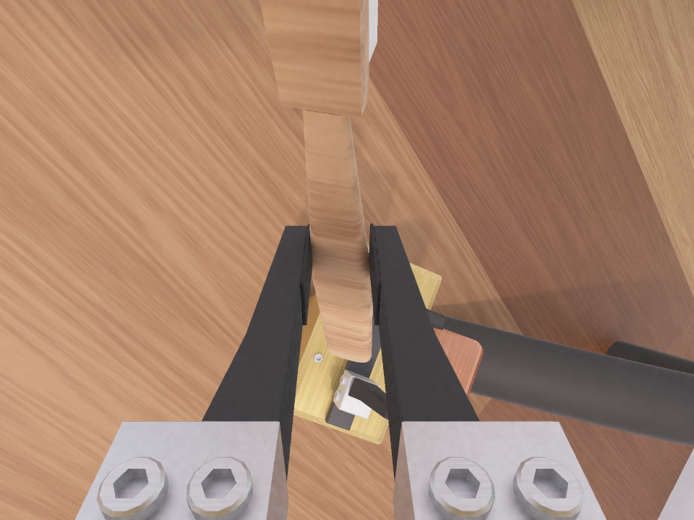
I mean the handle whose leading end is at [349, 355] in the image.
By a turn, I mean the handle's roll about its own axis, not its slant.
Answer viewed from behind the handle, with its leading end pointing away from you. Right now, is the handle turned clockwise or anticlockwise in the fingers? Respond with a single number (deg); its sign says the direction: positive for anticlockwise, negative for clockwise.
-16

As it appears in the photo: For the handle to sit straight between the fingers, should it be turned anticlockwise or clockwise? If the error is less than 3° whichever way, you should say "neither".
Anticlockwise

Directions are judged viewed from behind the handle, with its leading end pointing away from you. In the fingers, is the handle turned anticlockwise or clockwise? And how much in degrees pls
Clockwise, 16°
